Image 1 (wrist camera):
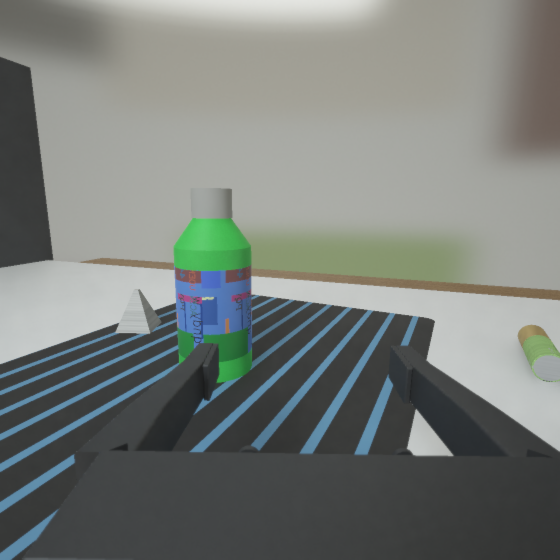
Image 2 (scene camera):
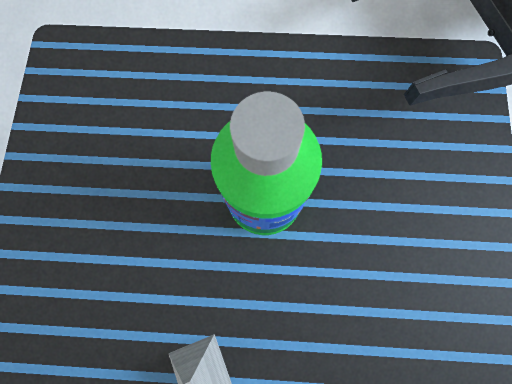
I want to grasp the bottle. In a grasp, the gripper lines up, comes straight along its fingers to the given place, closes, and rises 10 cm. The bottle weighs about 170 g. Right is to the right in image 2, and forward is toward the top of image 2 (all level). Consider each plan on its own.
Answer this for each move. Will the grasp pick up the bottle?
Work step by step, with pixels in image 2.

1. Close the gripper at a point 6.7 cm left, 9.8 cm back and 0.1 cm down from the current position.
Open fingertips: (256, 130) and (306, 246)
Their height above the table: 5.3 cm
Way in: clear.
The fingers overlap it by 2.0 cm from their tips.
Width at the pads: 5.0 cm
Once gripped, the pads press on it about 20° from head-on.
Weight: about 170 g
Center of mass: (265, 179)
The pads can hold that.
Answer: Yes

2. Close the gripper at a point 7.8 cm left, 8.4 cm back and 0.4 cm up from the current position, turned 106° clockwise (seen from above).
Open fingertips: (197, 166) and (325, 153)
Their height above the table: 5.7 cm
Way in: clear.
The fingers overlap it by 3.8 cm from their tips.
Width at the pads: 5.3 cm
Once gripped, the pads press on it head-on.
Weight: about 170 g
Center of mass: (265, 179)
The pads can hold that.
Answer: Yes

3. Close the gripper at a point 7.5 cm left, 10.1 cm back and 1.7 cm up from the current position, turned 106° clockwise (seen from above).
Open fingertips: (196, 189) and (336, 175)
Their height above the table: 7.1 cm
Way in: clear.
The fingers overlap it by 2.1 cm from their tips.
Width at the pads: 5.1 cm
Once gripped, the pads press on it about 15° from head-on.
Weight: about 170 g
Center of mass: (265, 179)
The pads can hold that.
Answer: Yes
